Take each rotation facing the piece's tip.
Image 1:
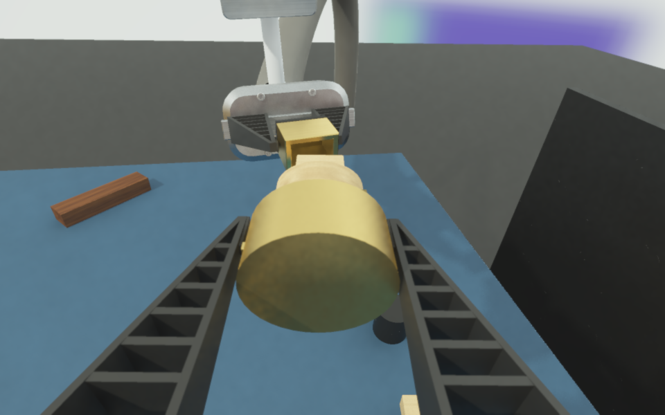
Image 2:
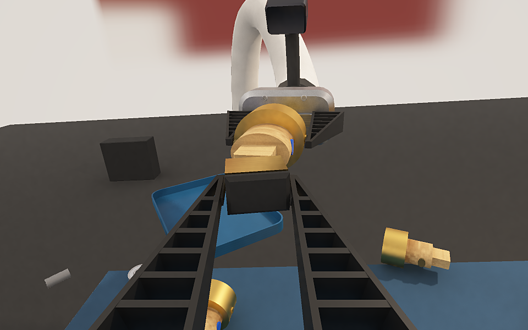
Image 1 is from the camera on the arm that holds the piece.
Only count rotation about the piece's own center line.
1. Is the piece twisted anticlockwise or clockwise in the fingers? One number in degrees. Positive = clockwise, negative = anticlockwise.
0
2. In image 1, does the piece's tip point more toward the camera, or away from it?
away
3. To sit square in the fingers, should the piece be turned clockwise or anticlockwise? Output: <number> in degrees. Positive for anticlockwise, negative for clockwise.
0
